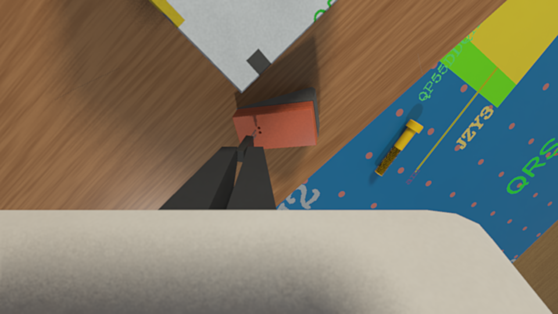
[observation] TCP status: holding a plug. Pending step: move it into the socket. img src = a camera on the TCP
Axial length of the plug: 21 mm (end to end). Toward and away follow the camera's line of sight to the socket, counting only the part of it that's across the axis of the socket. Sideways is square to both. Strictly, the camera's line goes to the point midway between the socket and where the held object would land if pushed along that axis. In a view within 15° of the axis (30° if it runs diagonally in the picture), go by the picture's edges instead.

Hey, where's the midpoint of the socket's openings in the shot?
(259, 130)

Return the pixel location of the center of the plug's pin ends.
(255, 132)

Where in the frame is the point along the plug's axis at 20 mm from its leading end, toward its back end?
(240, 155)

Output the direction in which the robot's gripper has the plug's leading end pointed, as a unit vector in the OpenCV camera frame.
[0.26, -0.56, 0.78]

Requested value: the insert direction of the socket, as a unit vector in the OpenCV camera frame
[0.16, -0.56, 0.81]

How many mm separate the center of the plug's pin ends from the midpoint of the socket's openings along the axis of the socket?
3.5 mm

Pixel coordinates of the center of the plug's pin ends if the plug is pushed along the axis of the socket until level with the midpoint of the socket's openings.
(257, 129)

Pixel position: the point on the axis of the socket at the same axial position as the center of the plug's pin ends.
(257, 133)

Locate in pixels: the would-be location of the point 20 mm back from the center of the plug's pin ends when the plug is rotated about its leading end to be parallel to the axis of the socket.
(244, 155)

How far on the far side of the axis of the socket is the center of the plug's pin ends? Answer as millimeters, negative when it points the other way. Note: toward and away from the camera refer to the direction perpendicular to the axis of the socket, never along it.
0.0

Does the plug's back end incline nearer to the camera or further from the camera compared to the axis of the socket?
Further

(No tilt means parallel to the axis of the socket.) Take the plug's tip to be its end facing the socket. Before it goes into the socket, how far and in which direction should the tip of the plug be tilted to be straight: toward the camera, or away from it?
3° away from the camera

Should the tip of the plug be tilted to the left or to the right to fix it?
The tip should be tilted to the left.

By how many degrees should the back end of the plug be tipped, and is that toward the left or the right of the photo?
5°, toward the right.

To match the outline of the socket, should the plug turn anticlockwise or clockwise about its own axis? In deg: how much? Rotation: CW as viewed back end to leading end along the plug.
Hard to tell from this view: probably between 1° clockwise and 38° anticlockwise. I'd look again from closer, or from another side.
